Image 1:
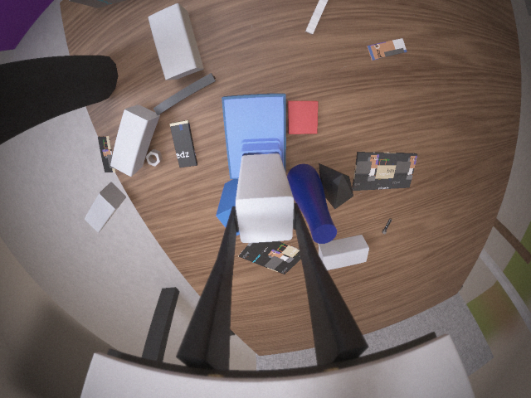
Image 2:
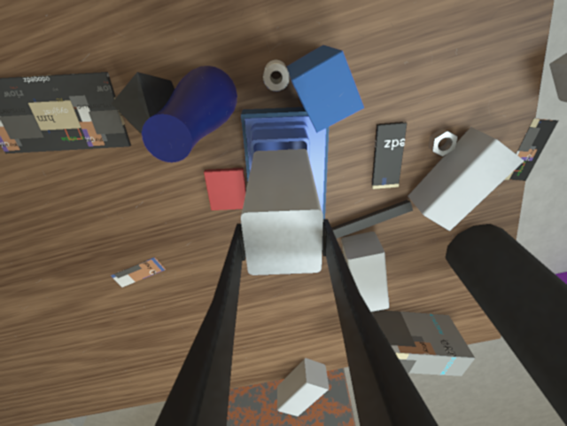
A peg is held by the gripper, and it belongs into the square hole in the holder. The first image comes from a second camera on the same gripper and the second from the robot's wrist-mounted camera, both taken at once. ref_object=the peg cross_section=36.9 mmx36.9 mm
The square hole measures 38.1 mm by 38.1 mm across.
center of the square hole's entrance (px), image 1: (261, 169)
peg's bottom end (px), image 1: (261, 171)
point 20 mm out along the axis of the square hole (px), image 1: (262, 177)
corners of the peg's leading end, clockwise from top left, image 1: (241, 155), (280, 153), (280, 187), (244, 189)
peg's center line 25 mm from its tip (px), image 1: (262, 183)
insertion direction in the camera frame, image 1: [-0.03, -0.52, 0.85]
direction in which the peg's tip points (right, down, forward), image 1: [-0.05, -0.52, 0.85]
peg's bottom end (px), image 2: (281, 175)
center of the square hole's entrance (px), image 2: (281, 167)
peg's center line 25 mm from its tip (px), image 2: (282, 191)
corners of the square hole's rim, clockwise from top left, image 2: (252, 142), (307, 140), (307, 189), (257, 191)
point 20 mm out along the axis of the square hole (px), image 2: (281, 178)
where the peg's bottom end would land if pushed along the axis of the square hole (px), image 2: (281, 169)
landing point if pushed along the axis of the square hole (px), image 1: (261, 167)
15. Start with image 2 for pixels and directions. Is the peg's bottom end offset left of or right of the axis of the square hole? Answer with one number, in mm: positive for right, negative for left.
0
